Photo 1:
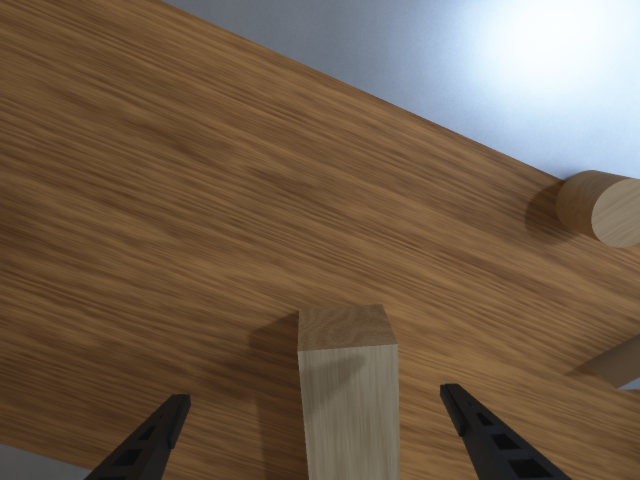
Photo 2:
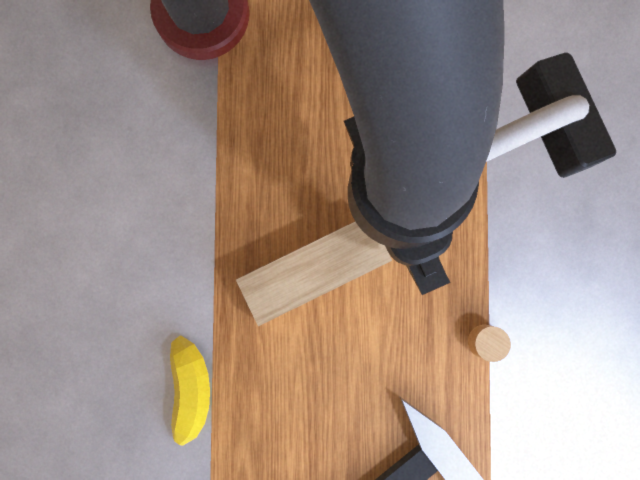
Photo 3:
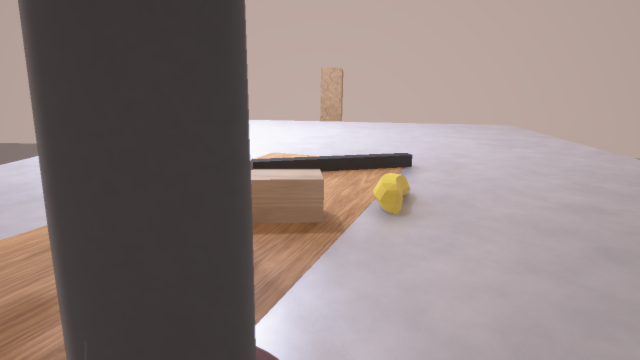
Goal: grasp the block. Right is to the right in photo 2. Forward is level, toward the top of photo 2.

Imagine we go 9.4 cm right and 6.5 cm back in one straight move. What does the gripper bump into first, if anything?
Nothing
